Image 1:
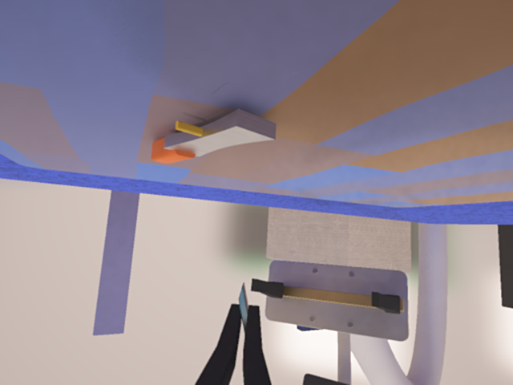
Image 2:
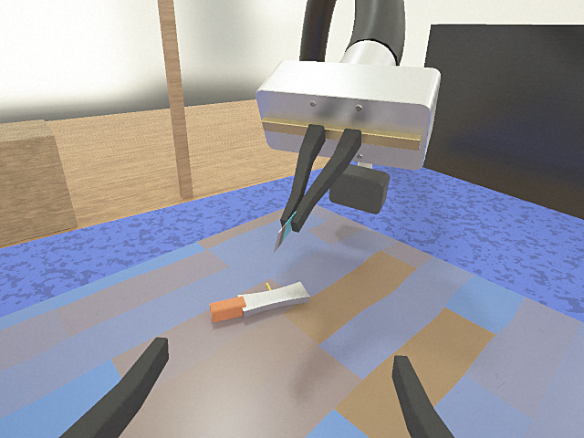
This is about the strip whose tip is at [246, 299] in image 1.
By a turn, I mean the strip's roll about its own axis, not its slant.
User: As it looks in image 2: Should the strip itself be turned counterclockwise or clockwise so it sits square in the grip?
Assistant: Counterclockwise
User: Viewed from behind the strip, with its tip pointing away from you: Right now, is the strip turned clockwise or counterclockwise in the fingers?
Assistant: Counterclockwise
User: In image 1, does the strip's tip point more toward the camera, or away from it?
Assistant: Away
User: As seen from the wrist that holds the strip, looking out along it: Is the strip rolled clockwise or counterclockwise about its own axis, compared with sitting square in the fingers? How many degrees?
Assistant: Counterclockwise, 14°
